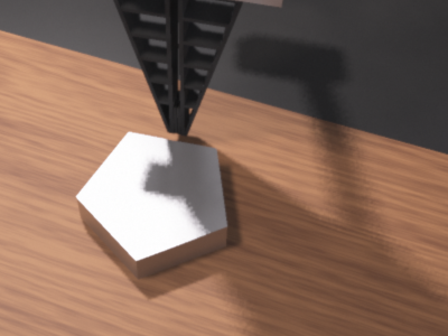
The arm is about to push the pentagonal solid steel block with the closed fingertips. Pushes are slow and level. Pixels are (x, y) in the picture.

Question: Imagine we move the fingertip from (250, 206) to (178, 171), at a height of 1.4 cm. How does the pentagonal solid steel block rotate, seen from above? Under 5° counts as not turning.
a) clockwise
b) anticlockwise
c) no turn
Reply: b

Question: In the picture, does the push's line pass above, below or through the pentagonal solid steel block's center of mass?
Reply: Above it

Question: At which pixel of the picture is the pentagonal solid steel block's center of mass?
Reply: (157, 201)

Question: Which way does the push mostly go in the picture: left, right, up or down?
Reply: left
